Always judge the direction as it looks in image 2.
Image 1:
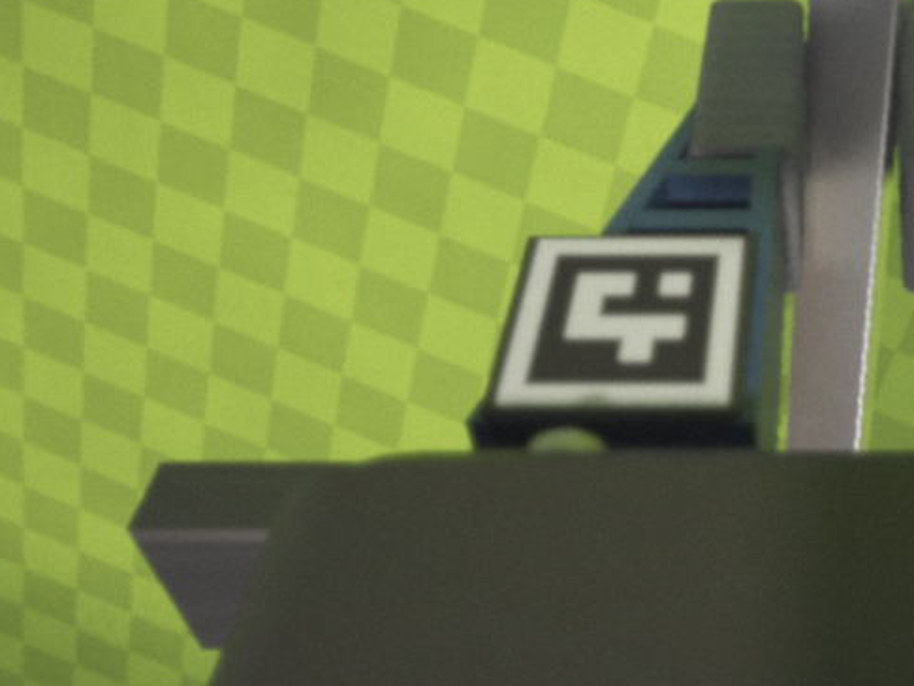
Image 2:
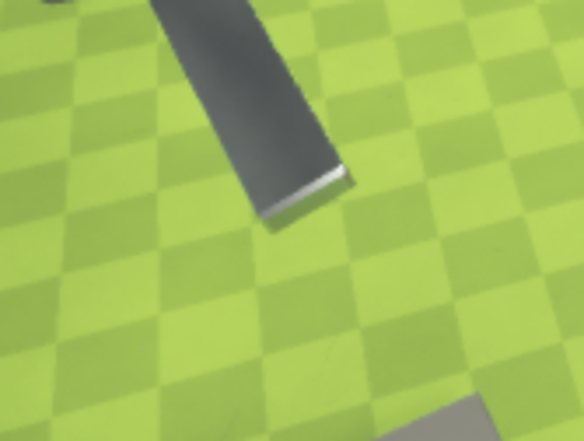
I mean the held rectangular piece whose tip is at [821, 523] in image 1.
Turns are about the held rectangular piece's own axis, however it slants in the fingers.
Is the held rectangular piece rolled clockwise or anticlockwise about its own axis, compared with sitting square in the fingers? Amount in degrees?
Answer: Anticlockwise, 24.5°

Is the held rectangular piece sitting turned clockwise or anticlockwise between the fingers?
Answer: Anticlockwise
